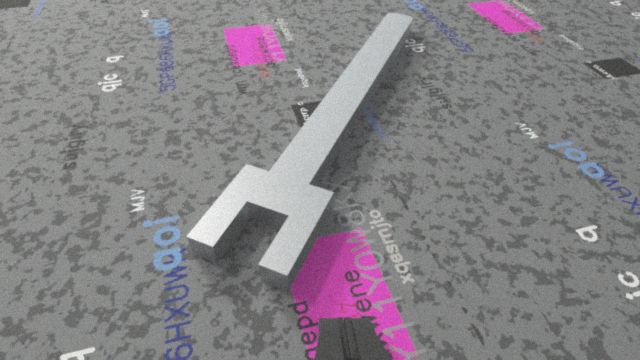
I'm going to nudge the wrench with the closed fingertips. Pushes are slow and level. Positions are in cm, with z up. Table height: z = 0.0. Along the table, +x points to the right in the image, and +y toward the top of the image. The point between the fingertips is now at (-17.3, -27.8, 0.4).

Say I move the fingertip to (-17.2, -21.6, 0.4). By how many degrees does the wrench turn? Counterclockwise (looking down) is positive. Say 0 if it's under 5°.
0

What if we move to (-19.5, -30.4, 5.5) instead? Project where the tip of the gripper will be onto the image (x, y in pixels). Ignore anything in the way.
(238, 332)
